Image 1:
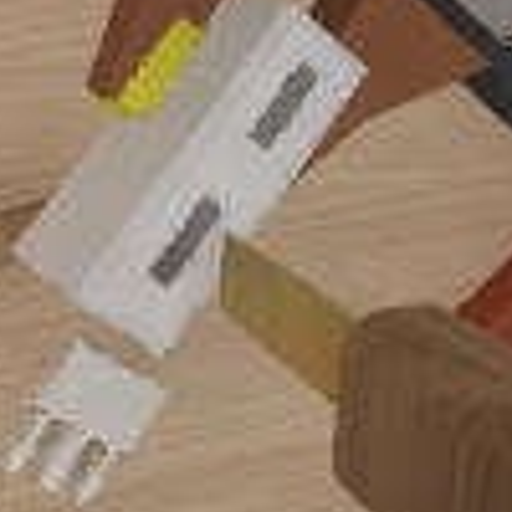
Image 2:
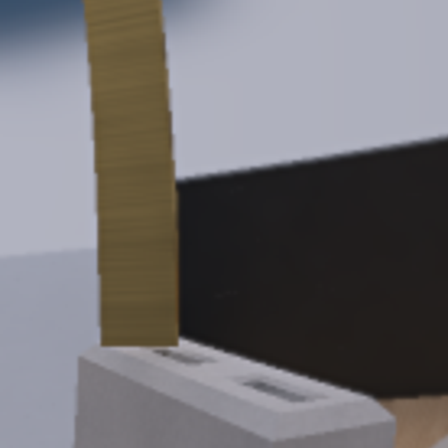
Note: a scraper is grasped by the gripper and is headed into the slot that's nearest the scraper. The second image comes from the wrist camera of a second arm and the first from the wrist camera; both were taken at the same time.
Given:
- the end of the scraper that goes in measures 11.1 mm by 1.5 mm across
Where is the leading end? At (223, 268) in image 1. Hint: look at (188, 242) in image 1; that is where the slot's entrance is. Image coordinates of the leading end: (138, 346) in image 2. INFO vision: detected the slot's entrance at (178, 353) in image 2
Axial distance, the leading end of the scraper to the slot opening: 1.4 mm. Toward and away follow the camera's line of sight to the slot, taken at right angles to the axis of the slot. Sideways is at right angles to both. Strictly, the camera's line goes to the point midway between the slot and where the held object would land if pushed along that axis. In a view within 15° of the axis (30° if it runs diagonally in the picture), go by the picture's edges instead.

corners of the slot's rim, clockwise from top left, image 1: (207, 195), (227, 211), (169, 289), (149, 273)
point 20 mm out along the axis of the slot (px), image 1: (248, 267)
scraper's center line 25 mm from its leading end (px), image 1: (291, 320)
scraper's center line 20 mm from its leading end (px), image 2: (135, 192)
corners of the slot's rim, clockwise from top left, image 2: (143, 346), (167, 344), (215, 361), (190, 363)
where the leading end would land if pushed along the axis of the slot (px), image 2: (138, 357)
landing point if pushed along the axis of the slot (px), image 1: (219, 267)
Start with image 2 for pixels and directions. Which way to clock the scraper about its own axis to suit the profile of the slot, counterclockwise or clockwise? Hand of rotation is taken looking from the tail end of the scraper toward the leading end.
clockwise
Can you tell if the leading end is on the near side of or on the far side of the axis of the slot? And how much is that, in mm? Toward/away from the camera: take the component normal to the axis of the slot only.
2.9 mm to the near side
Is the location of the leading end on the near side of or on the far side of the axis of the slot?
near side
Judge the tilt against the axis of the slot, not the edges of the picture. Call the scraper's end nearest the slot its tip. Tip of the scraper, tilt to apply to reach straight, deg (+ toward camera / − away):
-5°
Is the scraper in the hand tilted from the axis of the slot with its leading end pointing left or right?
right
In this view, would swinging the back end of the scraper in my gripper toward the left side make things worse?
Yes
